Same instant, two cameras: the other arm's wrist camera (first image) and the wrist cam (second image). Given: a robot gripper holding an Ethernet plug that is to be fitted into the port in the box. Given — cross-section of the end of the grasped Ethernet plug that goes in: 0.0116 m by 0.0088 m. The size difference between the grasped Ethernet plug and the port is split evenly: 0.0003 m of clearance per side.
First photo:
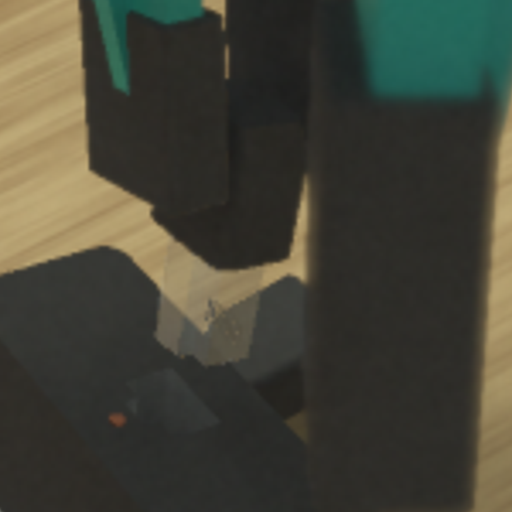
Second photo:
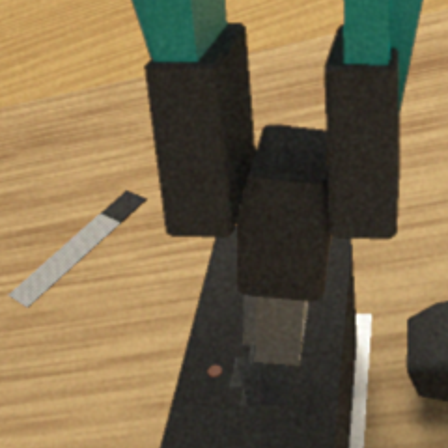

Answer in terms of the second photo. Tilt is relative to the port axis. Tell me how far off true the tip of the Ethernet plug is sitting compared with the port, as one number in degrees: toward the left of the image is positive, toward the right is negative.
8.6°
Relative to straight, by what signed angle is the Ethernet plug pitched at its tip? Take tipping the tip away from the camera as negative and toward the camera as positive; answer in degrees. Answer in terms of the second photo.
+5.3°
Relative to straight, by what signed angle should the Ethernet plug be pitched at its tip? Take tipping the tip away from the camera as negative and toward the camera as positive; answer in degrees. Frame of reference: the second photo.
-5.3°
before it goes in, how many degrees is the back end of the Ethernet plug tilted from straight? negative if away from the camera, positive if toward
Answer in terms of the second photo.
-5.3°
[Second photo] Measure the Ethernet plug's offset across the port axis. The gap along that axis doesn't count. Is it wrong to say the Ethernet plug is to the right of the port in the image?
No
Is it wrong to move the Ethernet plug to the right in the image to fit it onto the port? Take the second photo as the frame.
Yes
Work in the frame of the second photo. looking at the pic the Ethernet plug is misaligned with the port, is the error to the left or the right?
to the right
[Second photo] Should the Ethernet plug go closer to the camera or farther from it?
Farther
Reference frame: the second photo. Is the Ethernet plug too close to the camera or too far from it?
Too close
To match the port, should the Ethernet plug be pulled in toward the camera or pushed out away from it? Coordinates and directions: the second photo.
Pushed out
